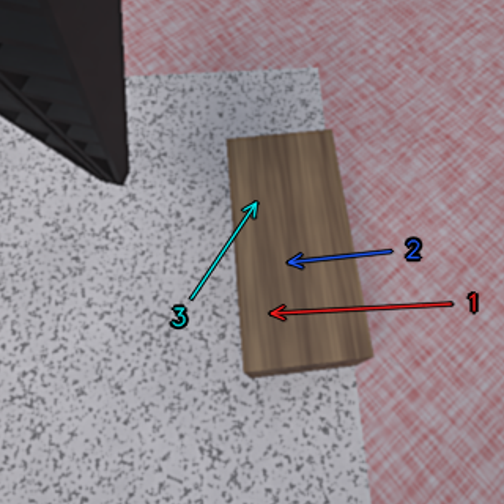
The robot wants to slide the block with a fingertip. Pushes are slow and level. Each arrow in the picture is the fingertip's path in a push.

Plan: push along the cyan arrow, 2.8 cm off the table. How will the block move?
It slides, and turns clockwise by about 20° (seen from above).

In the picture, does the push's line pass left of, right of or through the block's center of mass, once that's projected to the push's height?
Left of it

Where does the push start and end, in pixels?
From [191, 298] to [255, 203]
